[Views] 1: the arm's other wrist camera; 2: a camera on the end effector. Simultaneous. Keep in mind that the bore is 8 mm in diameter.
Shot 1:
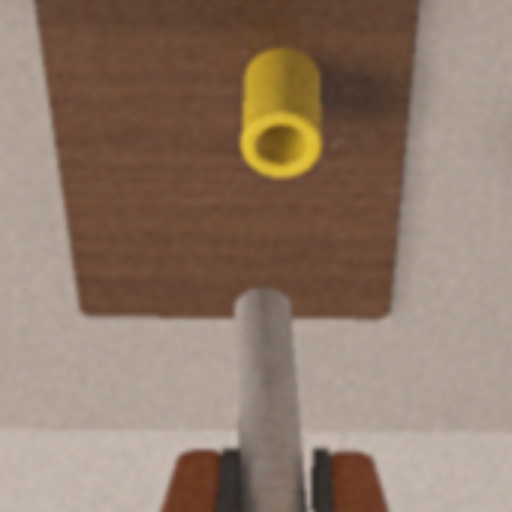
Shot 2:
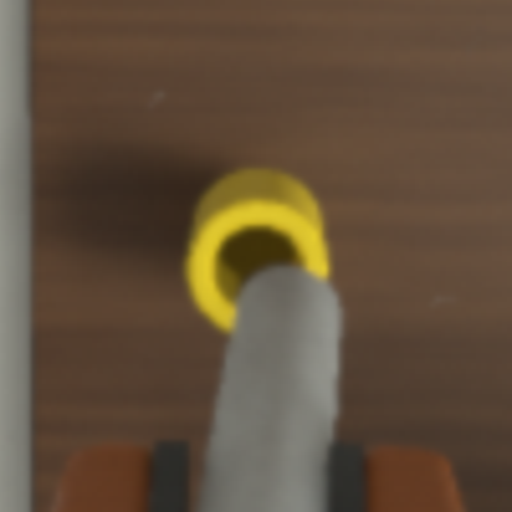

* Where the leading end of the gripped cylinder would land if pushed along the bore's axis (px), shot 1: (266, 163)
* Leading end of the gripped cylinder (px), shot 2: (287, 316)

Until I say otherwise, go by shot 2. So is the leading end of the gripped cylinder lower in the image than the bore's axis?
No

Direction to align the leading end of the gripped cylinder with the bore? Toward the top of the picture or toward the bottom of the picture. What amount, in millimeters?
3 mm down

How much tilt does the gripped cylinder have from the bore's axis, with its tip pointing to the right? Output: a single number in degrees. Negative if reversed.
3

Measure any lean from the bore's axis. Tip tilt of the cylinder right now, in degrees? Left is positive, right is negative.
-3°
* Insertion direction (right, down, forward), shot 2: [-0.02, -0.13, 0.99]
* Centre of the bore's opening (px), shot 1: (281, 146)
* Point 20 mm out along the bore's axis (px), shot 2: (256, 319)
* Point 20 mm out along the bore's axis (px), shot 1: (281, 229)
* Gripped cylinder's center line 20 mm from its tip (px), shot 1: (268, 406)
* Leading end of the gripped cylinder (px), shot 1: (262, 310)
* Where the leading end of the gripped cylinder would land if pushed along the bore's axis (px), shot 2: (284, 234)
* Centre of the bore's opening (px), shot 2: (257, 270)
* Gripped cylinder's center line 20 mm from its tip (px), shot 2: (274, 418)

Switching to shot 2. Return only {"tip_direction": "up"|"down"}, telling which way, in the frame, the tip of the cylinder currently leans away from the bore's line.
{"tip_direction": "up"}
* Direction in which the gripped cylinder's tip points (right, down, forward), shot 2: [0.04, -0.25, 0.97]
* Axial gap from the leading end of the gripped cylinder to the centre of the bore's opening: 34 mm
